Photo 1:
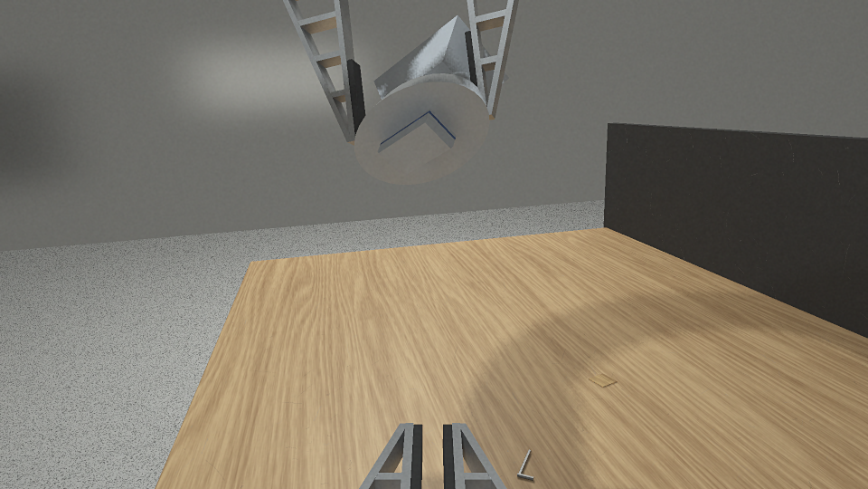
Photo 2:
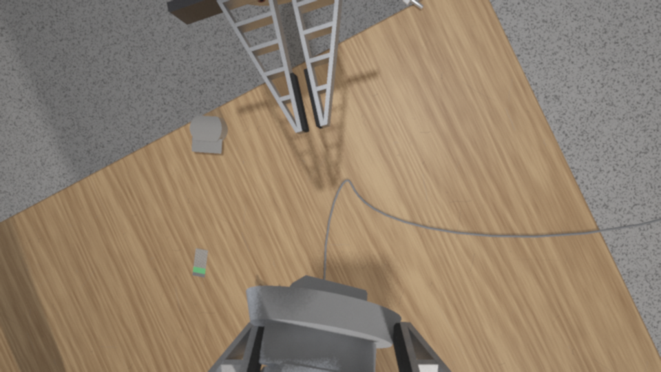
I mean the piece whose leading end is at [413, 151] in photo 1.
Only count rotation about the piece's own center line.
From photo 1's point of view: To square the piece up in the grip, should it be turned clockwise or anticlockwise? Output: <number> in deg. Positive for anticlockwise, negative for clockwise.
-25.8
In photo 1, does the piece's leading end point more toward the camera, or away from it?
Toward
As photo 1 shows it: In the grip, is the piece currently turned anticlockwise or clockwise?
Anticlockwise
